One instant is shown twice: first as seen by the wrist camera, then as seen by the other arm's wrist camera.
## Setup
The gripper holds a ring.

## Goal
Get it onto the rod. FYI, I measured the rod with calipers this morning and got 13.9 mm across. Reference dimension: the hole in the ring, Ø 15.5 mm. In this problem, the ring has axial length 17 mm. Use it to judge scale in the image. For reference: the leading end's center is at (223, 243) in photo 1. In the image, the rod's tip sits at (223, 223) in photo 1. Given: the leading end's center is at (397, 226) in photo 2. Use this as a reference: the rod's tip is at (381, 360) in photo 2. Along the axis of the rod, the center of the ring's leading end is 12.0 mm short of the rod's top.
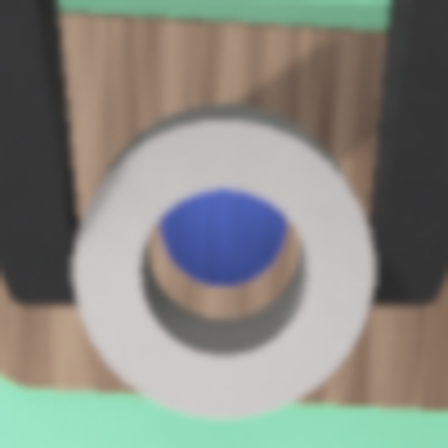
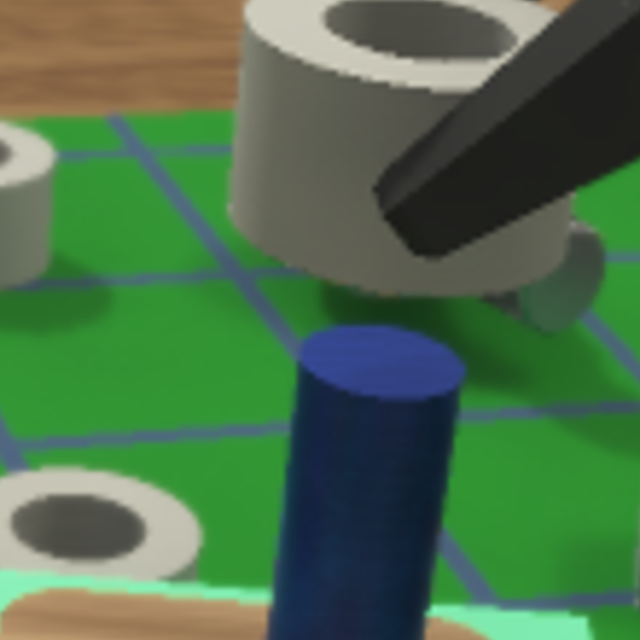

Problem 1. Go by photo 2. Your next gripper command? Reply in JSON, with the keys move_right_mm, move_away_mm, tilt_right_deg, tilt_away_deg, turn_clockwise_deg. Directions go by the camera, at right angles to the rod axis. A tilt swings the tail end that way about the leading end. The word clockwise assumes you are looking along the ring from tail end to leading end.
{"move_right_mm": 0.1, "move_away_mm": 0.1, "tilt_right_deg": 0, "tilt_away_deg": 0, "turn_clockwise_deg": 0}
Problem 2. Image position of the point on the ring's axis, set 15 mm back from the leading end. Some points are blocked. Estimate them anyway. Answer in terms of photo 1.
(223, 270)
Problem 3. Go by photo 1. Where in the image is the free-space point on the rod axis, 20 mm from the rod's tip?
(223, 256)
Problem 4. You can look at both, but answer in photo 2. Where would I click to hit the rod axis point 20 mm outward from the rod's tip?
(408, 134)
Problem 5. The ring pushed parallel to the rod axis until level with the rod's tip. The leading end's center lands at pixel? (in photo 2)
(381, 361)
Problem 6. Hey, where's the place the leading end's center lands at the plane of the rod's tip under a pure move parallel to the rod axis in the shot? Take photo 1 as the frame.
(223, 224)
